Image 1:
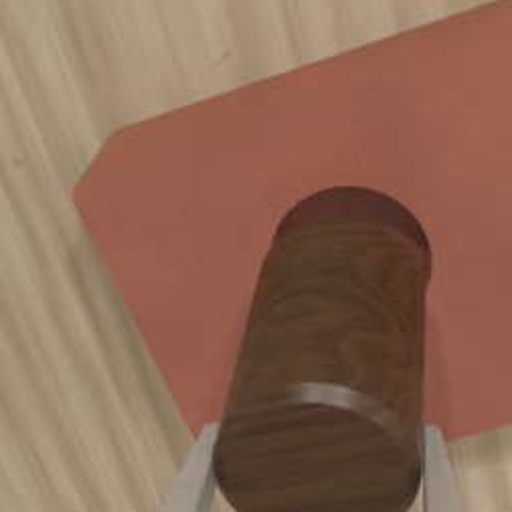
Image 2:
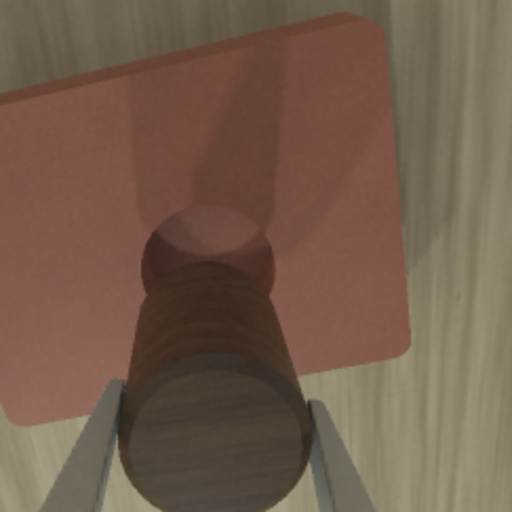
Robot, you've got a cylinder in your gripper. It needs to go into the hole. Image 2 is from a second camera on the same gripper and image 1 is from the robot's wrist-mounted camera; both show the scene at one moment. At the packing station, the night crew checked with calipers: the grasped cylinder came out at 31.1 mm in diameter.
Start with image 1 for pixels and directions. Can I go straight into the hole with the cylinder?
Not yet. Tilt the cylinder's tail end 5° closer to the camera, pivoting on its tip. Move the cylinder 1 mm right and 5 mm farther from the camera. Then push it straight in.
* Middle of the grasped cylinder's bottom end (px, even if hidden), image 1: (342, 289)
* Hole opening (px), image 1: (350, 264)
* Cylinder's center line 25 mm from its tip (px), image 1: (332, 363)
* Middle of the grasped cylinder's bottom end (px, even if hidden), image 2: (207, 327)
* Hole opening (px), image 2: (208, 272)
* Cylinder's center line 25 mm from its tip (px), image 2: (210, 371)
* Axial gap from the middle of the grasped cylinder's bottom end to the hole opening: 22 mm
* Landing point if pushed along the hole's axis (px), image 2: (208, 290)
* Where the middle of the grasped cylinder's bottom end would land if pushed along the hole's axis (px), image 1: (347, 242)
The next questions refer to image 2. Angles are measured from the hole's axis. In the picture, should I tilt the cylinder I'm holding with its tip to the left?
No
